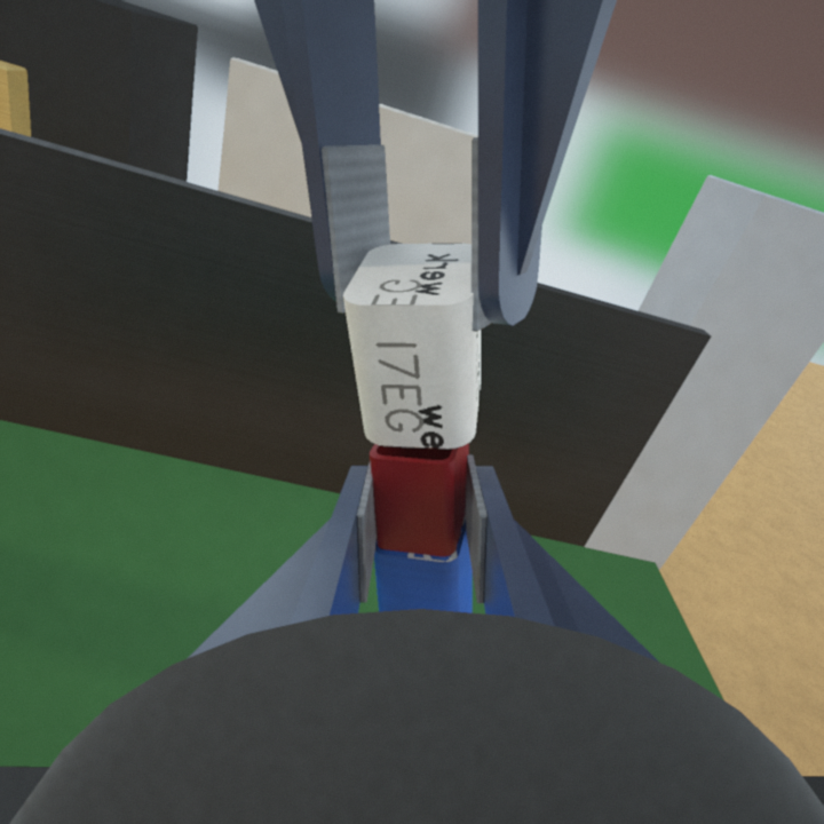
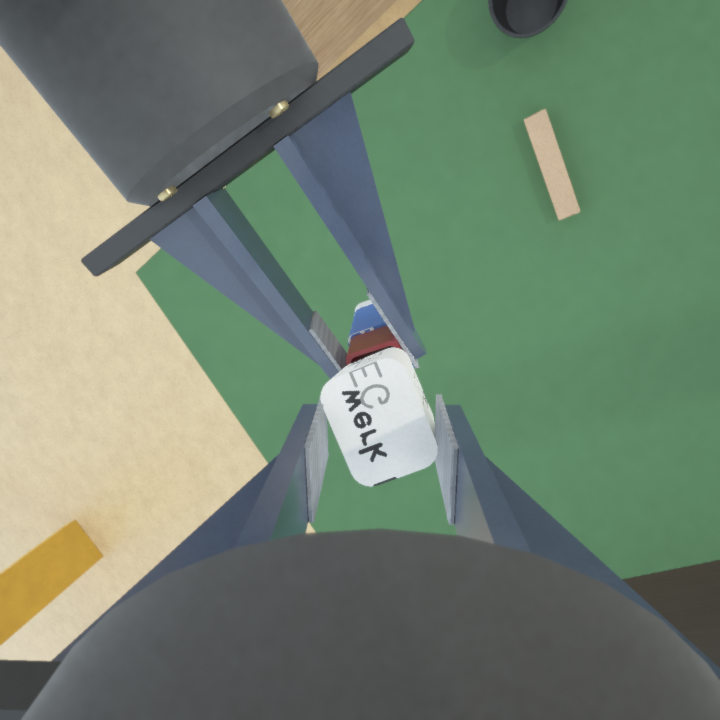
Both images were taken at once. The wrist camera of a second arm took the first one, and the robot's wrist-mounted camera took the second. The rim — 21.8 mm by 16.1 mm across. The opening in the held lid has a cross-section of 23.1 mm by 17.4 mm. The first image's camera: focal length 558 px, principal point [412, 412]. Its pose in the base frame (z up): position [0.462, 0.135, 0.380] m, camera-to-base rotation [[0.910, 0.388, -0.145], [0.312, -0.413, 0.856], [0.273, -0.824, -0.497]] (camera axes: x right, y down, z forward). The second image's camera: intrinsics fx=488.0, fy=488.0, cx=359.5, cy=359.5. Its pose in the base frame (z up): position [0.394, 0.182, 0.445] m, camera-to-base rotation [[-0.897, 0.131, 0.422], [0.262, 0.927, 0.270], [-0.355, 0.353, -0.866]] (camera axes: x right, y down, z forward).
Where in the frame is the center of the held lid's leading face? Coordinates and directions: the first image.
[425, 405]
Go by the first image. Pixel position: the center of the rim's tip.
[421, 434]
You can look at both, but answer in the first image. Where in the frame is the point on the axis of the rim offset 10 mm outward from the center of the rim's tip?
[420, 387]
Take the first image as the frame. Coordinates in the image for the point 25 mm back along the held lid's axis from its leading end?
[417, 289]
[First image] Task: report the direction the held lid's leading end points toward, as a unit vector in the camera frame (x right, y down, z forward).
[0.07, 0.81, 0.59]
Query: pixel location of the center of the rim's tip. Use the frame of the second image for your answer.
[382, 381]
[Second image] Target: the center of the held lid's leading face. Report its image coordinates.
[386, 399]
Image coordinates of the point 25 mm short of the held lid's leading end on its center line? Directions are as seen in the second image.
[379, 420]
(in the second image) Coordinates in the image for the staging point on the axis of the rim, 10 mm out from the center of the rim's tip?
[382, 394]
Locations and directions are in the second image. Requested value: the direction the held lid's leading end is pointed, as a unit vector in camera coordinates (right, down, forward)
[0.12, -0.11, 0.99]
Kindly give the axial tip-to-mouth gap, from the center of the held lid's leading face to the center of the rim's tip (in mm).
4 mm
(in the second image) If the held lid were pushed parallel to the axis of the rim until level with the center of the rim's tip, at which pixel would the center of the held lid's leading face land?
[386, 393]
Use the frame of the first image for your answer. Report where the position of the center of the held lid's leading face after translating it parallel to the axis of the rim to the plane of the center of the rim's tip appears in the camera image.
[426, 425]
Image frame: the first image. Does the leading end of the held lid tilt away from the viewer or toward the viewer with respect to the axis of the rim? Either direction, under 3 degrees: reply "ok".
Away
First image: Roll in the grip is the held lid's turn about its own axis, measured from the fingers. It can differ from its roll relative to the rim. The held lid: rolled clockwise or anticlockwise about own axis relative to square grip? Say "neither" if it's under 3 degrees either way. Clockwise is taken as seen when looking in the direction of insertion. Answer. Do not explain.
Anticlockwise
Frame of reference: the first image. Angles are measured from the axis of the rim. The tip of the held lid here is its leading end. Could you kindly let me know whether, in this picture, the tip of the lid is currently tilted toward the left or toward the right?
The tip is tilted toward the right.
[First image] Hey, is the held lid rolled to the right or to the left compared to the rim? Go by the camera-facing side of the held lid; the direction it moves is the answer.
Right
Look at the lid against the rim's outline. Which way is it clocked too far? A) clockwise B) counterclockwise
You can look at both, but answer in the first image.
B
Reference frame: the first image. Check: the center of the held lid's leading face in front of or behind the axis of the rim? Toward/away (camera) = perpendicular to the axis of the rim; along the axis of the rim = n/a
Behind
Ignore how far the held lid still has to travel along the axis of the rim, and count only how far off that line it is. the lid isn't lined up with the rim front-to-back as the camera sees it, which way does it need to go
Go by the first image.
forward, toward the camera
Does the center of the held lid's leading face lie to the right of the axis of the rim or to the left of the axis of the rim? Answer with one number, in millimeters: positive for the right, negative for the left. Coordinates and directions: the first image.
+1
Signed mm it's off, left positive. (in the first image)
-1 mm
